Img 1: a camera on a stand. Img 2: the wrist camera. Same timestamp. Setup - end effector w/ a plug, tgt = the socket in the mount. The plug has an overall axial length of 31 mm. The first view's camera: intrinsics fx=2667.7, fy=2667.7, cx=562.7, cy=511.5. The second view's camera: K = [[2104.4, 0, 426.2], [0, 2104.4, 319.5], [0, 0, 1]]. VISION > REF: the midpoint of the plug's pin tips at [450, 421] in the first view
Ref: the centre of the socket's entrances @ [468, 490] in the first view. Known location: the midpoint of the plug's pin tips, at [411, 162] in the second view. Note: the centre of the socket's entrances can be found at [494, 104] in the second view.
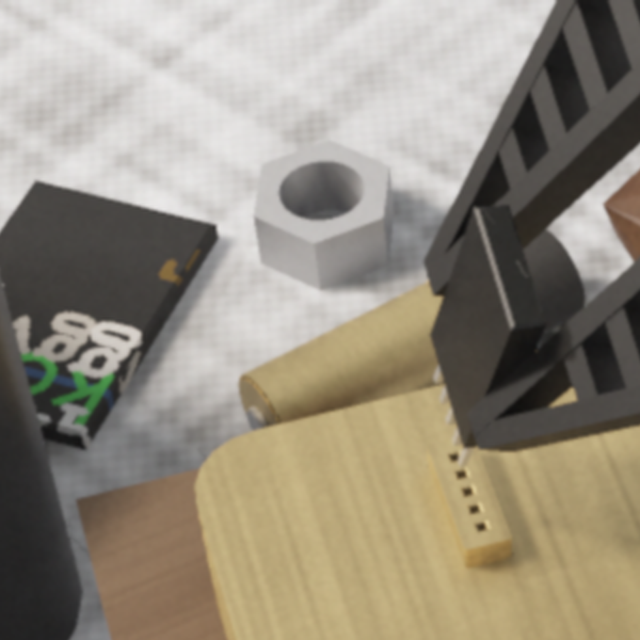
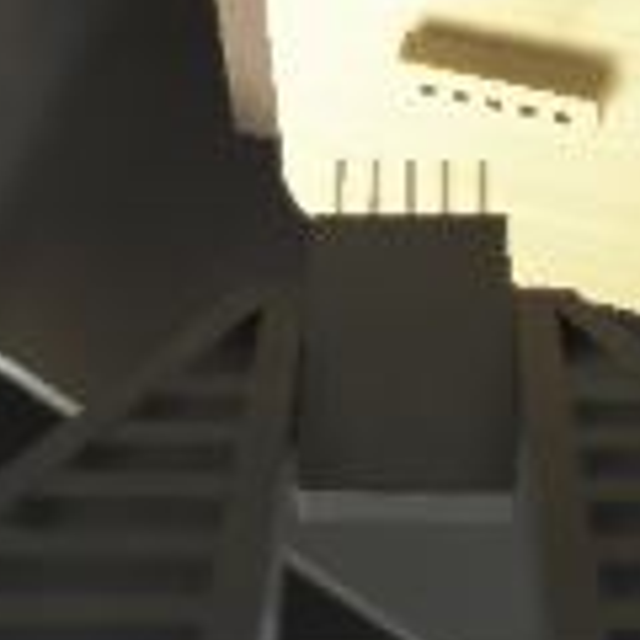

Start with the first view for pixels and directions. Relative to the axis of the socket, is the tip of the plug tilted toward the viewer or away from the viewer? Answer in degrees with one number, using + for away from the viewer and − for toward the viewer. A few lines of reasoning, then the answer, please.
Tip at [450, 421]
30 mm back along its center line: [508, 270]
If it were straight, that would be at [432, 215]
The difference has a component of 49.0 px toward the viewer
At about 7.33 px/mm, that's 49.0 / 7.33 = 6.7 mm
Its rear end leans asin(6.7 / 30) = 13° that way, so its tip points away from the viewer
Answer: +13

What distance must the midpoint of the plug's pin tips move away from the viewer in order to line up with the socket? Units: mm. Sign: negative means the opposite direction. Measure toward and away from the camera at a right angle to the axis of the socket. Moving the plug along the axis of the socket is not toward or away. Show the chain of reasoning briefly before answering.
The first view: tip at [450, 421], socket at [468, 490]
The second view: tip at [411, 162], socket at [494, 104]
Let g be the gap along the axis, d the offset away from the first view's camera, and s the offset to the right in the first view
s ≈ -1.3 mm
In the first view it looks 7.4 mm out along the axis: 0.65 g + 0.76 d = 7.4
In the second view it looks -4.4 mm across the axis (right is positive): -1.0 d + 0.03 s = -4.4
Solving: g = 6.3 mm, d = 4.4 mm
Answer: -4.4

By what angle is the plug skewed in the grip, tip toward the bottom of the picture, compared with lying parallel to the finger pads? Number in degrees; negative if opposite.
0

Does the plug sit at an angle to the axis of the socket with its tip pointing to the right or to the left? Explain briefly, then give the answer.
Tip at [450, 421]
30 mm back along its center line: [508, 270]
If it were straight, that would be at [432, 215]
The difference has a component of 70.7 px to the right
At about 10.4 px/mm, that's 70.7 / 10.4 = 6.8 mm
Its rear end leans asin(6.8 / 30) = 13° that way, so its tip points to the left
Answer: left

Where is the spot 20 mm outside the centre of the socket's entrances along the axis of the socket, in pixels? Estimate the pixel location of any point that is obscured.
[458, 362]

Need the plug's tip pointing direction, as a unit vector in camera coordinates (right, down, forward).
[-0.22, 0.45, 0.86]

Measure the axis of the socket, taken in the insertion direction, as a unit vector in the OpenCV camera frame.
[0.02, 0.64, 0.77]

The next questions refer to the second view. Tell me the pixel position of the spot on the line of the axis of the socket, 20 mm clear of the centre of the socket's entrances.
[419, 327]

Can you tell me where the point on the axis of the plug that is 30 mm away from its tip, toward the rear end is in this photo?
[407, 492]

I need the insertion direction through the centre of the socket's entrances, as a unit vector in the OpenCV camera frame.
[0.27, -0.81, 0.51]

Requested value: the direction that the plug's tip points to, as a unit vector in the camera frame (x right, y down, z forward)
[0.00, -0.74, 0.67]

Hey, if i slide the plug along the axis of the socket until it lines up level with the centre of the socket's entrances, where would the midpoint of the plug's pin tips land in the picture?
[434, 94]

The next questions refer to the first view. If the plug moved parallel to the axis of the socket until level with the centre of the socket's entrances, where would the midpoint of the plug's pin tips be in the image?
[453, 461]
